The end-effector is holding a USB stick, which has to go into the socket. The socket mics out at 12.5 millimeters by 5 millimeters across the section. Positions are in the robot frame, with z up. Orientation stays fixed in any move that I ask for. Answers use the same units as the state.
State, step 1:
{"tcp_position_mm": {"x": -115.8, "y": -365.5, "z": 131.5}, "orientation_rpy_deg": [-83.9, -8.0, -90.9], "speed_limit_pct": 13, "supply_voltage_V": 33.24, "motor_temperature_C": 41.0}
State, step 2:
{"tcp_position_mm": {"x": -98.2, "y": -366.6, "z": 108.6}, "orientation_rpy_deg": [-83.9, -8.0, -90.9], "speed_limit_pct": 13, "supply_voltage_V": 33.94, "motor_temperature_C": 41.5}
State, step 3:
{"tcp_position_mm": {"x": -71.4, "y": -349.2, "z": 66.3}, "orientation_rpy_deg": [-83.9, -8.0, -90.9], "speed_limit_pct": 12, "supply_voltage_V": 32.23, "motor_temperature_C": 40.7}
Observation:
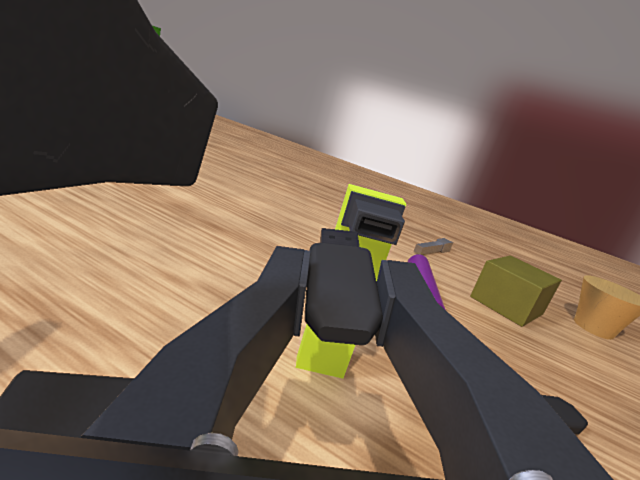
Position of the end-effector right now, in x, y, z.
{"x": -71.4, "y": -349.2, "z": 66.3}
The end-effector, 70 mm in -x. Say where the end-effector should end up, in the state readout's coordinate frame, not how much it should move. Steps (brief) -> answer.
Now at {"x": -71.4, "y": -349.2, "z": 66.3}
Move by {"x": -70.0, "y": 0.0, "z": 0.0}
x: -71.4 - 70.0 = -141.4
y: -349.2 + 0.0 = -349.2
z: 66.3 + 0.0 = 66.3
So: {"x": -141.4, "y": -349.2, "z": 66.3}
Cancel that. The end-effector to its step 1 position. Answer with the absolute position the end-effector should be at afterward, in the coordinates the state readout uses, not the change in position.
{"x": -115.8, "y": -365.5, "z": 131.5}
